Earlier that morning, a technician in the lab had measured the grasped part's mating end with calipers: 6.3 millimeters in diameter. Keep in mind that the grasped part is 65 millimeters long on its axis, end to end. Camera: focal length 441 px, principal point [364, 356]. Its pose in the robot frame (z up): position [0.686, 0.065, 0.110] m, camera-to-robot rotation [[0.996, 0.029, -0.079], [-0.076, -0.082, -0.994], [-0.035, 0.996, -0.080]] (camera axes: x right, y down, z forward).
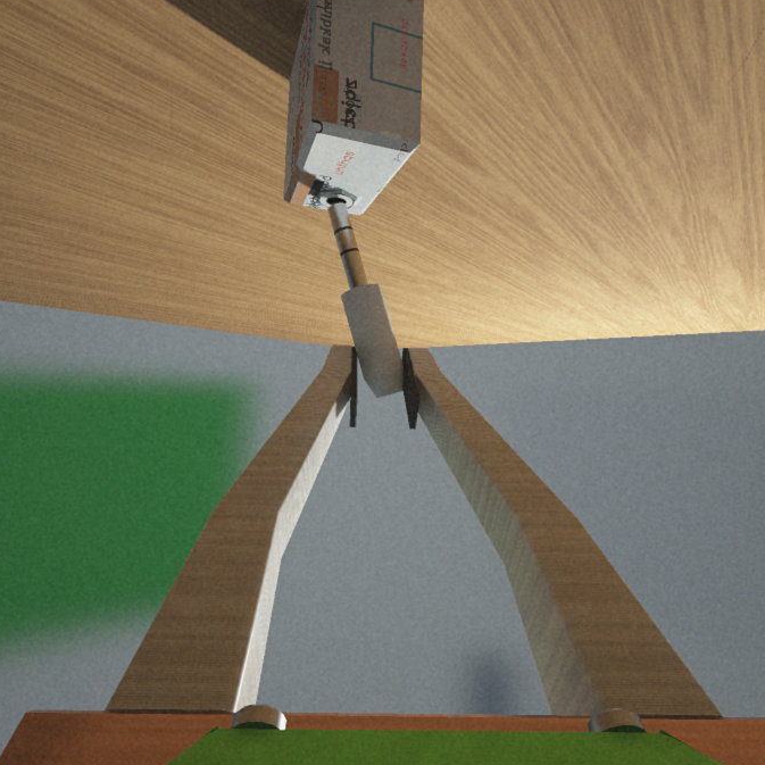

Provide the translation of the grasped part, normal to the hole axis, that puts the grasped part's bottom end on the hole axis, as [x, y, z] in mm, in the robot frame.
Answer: [-0.3, -1.8, 0.0]
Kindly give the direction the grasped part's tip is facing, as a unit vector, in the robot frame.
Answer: [-0.30, 0.01, -0.95]
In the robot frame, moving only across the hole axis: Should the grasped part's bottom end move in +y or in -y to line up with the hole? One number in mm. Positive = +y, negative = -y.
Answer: -2
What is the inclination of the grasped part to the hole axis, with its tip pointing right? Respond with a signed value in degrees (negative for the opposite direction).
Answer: -17
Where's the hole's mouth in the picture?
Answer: [336, 201]
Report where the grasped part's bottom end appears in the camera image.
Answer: [336, 205]
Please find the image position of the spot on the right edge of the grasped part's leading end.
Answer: [342, 203]
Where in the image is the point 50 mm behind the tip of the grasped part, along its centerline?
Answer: [377, 350]
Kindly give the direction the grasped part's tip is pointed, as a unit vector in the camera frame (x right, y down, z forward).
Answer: [-0.27, -0.96, 0.09]
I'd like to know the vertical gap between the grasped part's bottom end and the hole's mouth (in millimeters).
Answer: 2 mm
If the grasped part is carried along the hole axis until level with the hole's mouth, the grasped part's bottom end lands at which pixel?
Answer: [336, 199]
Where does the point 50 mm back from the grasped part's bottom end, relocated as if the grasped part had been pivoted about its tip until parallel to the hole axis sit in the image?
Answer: [329, 355]
